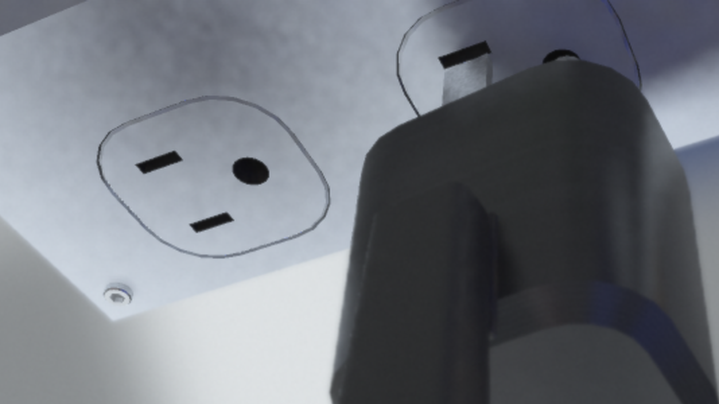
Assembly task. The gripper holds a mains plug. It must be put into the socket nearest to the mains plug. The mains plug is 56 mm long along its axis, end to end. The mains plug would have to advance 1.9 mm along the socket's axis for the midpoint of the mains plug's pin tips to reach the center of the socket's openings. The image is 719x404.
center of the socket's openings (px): (520, 80)
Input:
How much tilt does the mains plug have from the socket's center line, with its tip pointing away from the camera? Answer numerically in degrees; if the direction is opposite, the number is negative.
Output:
1.2
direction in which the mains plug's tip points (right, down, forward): [0.00, -0.77, 0.64]
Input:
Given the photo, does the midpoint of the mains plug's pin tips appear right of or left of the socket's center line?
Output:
right
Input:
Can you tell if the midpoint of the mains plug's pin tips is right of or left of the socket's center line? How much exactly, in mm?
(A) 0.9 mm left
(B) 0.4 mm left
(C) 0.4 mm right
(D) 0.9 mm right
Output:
D
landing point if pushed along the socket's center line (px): (526, 78)
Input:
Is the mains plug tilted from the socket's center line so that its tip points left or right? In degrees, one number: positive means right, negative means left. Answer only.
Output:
0.6
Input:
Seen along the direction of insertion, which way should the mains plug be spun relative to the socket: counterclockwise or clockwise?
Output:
It should be spun clockwise.
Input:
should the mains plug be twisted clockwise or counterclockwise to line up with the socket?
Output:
clockwise
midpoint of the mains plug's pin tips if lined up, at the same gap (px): (520, 89)
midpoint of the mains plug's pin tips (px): (526, 86)
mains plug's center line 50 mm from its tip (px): (526, 385)
